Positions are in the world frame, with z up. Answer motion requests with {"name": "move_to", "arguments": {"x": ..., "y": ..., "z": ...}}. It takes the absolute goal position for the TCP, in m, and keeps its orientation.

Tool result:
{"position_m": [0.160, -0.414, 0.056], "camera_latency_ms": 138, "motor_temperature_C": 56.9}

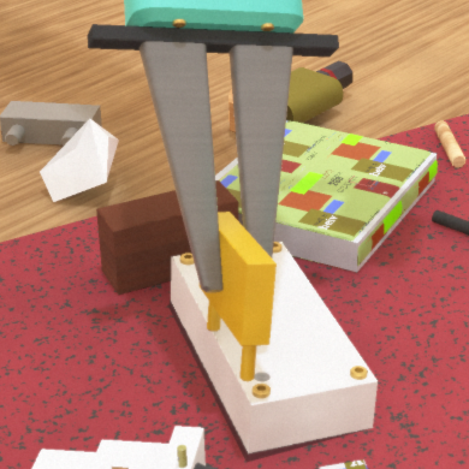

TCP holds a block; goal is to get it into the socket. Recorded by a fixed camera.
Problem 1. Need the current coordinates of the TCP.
[0.160, -0.414, 0.056]
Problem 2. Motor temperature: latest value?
56.9 C
